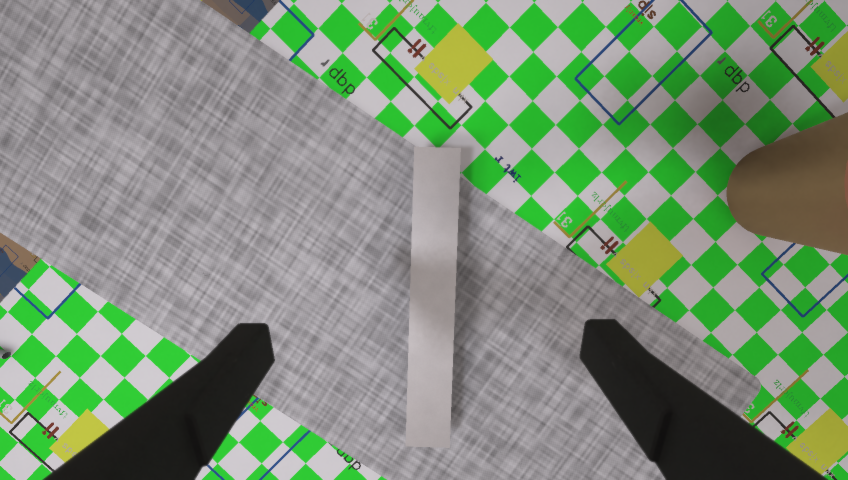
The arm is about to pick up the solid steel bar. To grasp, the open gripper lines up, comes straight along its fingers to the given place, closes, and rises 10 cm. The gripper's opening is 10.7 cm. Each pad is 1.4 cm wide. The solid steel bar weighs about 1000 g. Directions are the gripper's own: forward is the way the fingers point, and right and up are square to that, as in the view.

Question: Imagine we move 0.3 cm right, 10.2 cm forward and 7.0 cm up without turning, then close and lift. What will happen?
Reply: The fingers miss it, and close on air.
